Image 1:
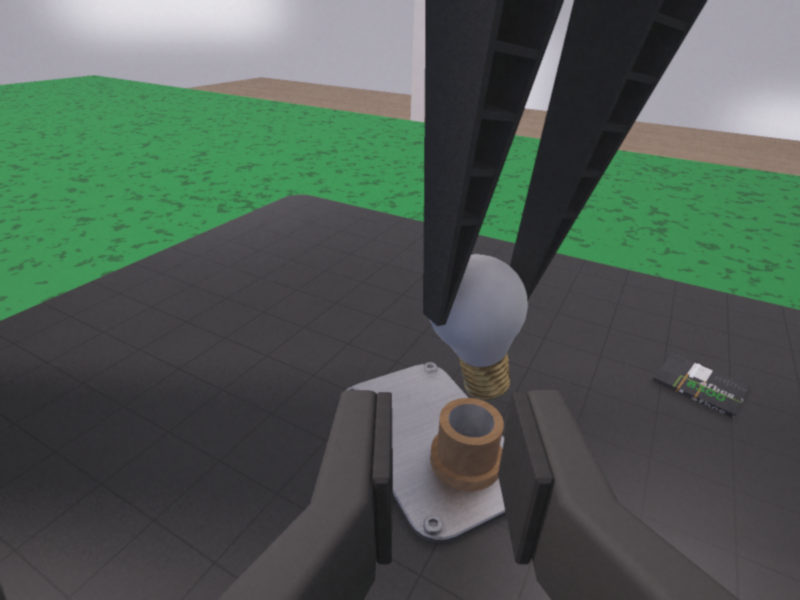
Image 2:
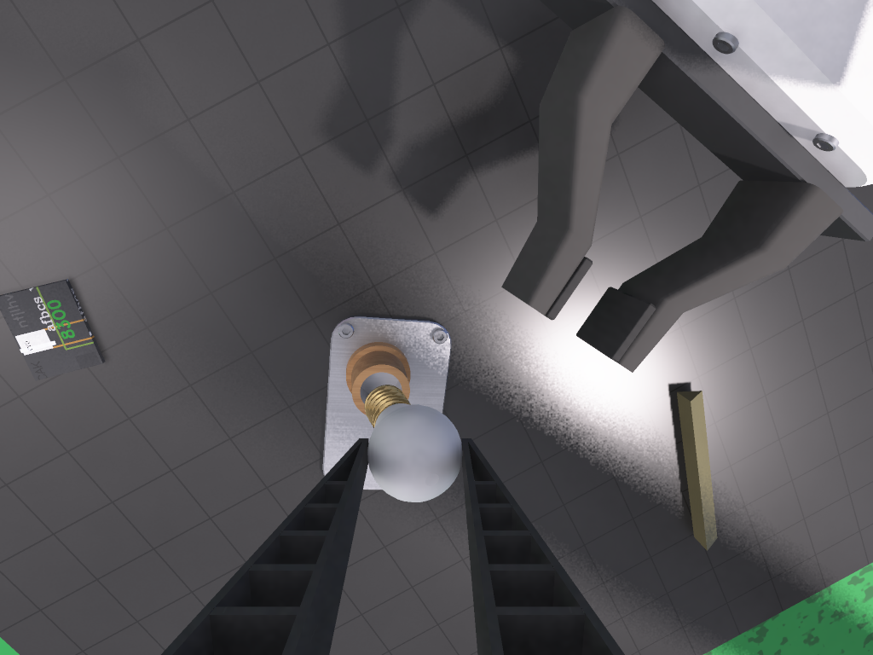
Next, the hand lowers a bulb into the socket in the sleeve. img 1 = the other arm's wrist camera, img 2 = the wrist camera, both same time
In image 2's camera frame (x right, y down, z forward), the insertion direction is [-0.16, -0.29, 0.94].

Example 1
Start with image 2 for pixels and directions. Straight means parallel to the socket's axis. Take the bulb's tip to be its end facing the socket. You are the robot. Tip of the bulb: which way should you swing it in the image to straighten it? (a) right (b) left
a

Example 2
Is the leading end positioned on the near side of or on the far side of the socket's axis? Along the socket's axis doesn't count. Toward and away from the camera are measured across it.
near side

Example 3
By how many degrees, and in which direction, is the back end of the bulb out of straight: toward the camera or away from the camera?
6°, away from the camera

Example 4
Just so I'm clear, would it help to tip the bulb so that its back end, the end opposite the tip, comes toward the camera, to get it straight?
Yes
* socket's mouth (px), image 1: (471, 420)
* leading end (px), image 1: (487, 383)
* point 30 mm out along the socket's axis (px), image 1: (481, 347)
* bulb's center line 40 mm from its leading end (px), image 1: (472, 273)
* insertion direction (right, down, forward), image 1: [-0.02, 0.85, 0.53]
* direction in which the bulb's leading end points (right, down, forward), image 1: [0.20, 0.80, 0.57]
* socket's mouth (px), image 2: (381, 391)
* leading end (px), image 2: (384, 402)
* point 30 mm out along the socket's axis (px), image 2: (387, 430)
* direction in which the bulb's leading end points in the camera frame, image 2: [-0.37, -0.34, 0.87]
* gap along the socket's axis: 18.8 mm
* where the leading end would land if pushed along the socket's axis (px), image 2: (380, 381)
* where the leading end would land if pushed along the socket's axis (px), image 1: (480, 428)

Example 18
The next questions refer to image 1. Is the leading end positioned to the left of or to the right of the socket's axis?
right

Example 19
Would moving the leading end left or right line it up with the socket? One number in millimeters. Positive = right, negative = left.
-3.2

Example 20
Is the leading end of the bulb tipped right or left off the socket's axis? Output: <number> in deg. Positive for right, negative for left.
11

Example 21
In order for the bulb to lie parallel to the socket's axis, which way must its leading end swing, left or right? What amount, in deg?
left, 11°

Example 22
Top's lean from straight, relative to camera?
6° toward the camera.

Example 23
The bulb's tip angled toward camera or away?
away
